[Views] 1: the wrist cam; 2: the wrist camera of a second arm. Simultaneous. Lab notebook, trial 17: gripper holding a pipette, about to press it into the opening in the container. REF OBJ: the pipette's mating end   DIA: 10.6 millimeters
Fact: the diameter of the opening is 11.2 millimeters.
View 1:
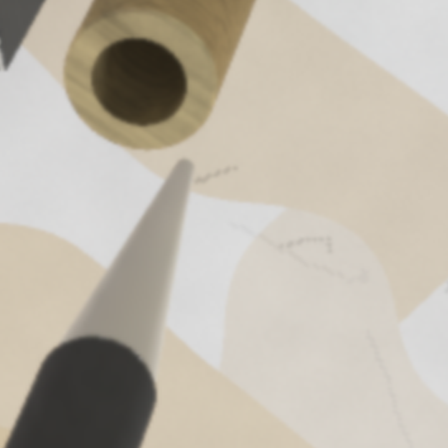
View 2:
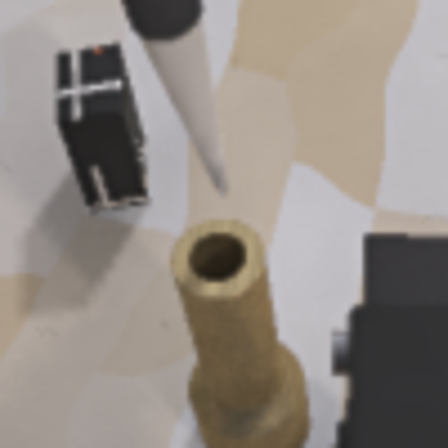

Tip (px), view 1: (184, 167)
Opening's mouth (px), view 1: (138, 82)
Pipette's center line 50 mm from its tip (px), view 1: (90, 404)
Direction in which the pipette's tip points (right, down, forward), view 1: [0.29, -0.58, 0.76]
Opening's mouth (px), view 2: (217, 257)
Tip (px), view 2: (223, 191)
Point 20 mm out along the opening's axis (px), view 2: (204, 195)
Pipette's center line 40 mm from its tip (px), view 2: (176, 45)
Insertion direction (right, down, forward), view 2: [0.00, 0.46, 0.89]
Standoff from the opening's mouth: 8.9 mm
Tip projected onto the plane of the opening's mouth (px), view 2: (228, 218)
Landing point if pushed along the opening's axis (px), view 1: (200, 127)
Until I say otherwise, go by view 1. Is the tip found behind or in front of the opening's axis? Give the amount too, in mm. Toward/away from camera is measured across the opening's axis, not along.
Behind, 2.4 mm
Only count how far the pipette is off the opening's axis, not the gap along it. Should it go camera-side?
Yes.
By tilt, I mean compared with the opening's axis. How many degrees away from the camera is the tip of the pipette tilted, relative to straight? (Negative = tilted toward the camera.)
4°
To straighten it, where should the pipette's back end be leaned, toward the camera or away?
It should be leaned away from the camera.
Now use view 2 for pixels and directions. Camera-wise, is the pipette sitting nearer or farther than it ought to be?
farther
